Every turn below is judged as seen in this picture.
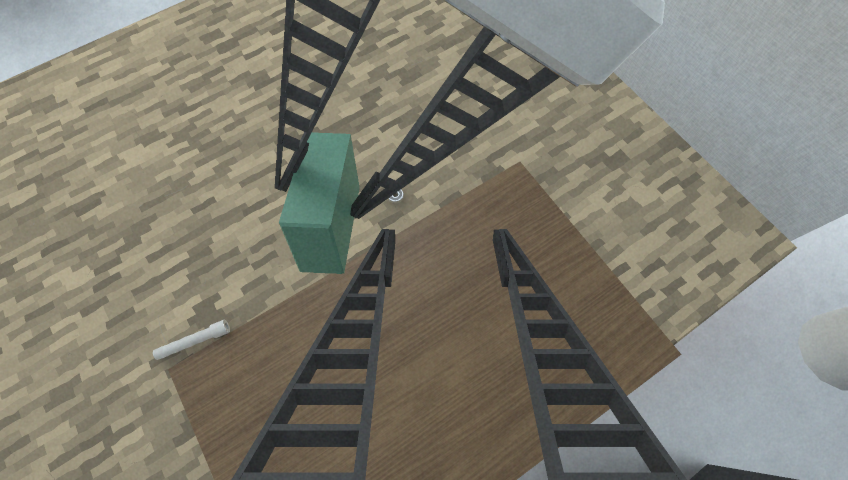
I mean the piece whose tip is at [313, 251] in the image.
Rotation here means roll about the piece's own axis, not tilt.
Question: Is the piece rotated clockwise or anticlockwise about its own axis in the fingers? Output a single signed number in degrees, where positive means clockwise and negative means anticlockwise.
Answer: -32

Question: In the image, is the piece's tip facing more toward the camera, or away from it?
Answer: Toward

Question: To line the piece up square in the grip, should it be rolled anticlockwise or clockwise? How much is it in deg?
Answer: Clockwise, 32°
